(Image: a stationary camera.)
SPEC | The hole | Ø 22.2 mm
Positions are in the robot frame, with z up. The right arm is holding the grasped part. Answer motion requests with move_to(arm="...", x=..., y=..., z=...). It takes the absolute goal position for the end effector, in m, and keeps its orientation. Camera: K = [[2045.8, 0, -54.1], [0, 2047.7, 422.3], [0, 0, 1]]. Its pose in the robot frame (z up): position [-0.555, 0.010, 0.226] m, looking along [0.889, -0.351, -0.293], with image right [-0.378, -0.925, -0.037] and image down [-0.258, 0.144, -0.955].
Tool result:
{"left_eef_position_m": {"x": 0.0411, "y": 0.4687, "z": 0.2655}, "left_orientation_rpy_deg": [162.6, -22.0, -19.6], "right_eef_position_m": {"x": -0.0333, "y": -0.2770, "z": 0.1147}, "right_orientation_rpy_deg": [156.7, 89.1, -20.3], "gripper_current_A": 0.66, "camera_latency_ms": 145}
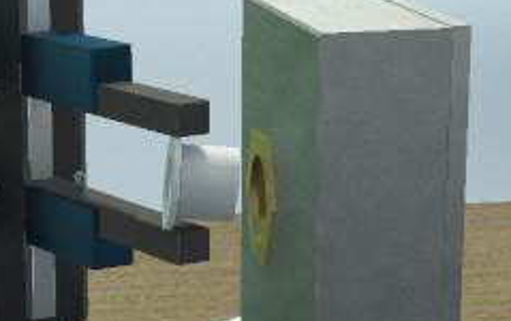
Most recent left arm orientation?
[162.6, -22.0, -19.6]
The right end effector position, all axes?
{"x": -0.0333, "y": -0.2770, "z": 0.1147}
